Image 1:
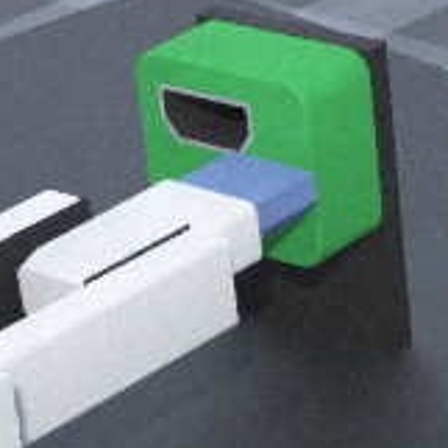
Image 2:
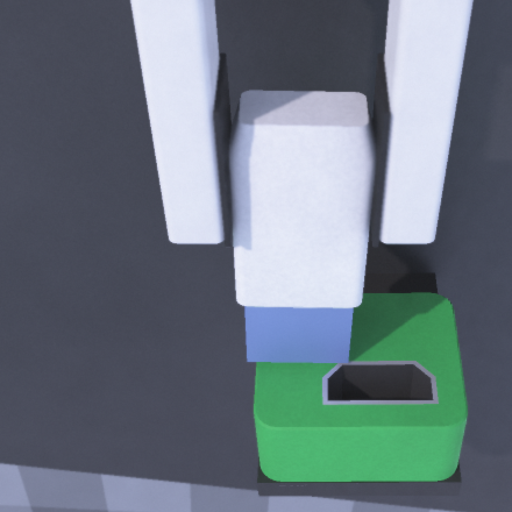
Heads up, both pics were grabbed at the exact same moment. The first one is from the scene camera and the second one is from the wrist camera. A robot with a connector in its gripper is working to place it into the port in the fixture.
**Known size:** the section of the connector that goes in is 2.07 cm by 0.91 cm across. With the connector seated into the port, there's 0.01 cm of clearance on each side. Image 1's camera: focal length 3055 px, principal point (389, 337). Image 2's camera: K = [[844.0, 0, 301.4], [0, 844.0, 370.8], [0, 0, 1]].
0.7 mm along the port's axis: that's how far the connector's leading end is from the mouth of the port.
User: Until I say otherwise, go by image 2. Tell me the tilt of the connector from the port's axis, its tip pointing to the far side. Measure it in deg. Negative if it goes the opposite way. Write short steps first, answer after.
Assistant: If it were straight, the connector would be seen about 42° from end-on
It's seen about 43° from end-on
Its tail end leans 43 - 42 = 1° to the far side, so its tip points to the near side
So: -1
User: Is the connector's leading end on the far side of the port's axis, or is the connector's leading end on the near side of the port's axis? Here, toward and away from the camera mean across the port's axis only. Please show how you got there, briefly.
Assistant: Image 2: tip at (297, 347), port at (379, 382)
Image 1: tip at (276, 183), port at (206, 121)
Let g be the gap along the axis, d the offset away from image 2's camera, and s the offset to the right in image 2
s ≈ -16.7 mm
In image 2 it looks 6.2 mm out along the axis: 0.63 g + 0.77 d + 0.06 s = 6.2
In image 1 it looks 16.3 mm across the axis (down is positive): 0.85 d - 0.52 s = 16.3
Solving: g = 0.5 mm, d = 9.0 mm
So: far side
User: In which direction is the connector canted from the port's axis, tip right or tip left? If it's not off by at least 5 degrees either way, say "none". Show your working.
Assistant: Tip at (297, 347)
50 mm back along its center line: (302, 140)
If it were straight, that would be at (287, 143)
The difference has a component of 15.1 px right
At about 6.11 px/mm, that's 15.1 / 6.11 = 2.5 mm
Its tail end leans asin(2.5 / 50) = 3° that way, so its tip points left
So: none
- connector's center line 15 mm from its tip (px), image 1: (221, 214)
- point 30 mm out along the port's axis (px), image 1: (98, 179)
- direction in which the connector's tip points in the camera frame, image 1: [0.65, -0.40, 0.65]
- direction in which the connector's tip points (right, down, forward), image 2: [-0.02, 0.65, 0.76]
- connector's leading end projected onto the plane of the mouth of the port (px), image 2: (297, 349)
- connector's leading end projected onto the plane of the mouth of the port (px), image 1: (278, 182)
